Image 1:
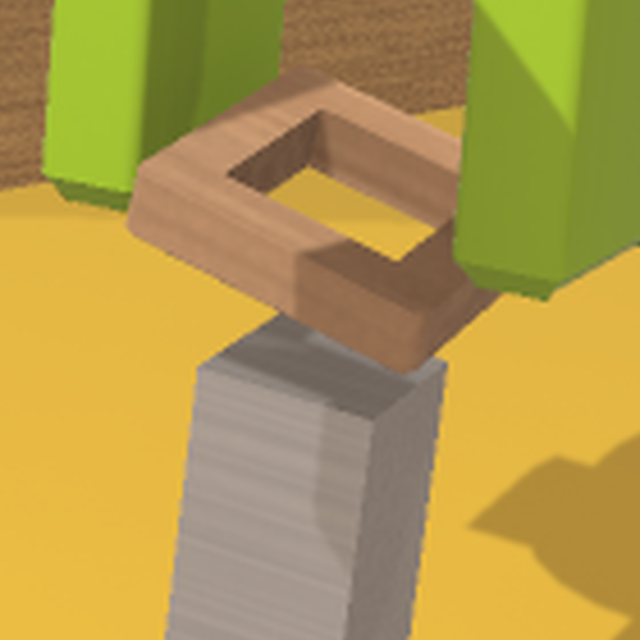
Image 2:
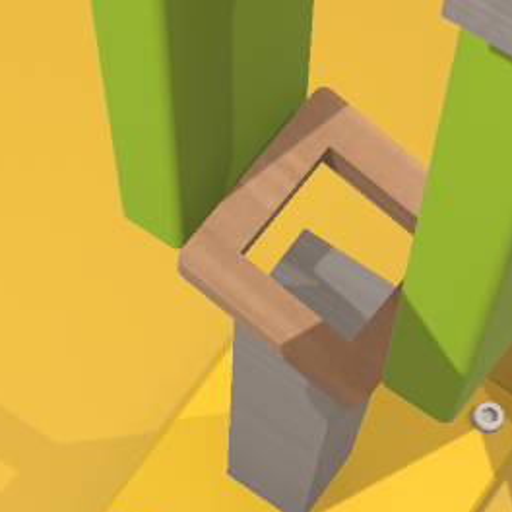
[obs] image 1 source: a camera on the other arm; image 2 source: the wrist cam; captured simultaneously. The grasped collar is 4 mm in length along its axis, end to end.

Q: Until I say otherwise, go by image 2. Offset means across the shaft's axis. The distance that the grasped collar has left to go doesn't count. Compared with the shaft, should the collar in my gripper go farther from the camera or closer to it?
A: It should go closer to the camera.
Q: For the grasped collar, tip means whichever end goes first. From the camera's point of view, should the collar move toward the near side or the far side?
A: Toward the near side.
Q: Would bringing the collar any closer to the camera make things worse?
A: No
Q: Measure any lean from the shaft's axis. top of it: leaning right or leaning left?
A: right
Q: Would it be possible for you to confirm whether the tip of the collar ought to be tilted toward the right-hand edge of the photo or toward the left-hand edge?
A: It ought to be tilted toward the right-hand edge.
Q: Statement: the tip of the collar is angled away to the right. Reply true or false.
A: false
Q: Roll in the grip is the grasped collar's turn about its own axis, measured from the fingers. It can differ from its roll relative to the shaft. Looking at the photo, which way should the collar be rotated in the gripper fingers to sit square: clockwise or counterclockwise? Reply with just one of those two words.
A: counterclockwise
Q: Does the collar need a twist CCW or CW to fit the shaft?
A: It needs a 3° twist CCW.
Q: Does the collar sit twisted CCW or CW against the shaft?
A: It sits twisted 3° CW.
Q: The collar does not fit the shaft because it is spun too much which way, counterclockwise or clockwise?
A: clockwise
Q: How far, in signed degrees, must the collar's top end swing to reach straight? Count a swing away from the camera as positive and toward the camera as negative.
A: +11°
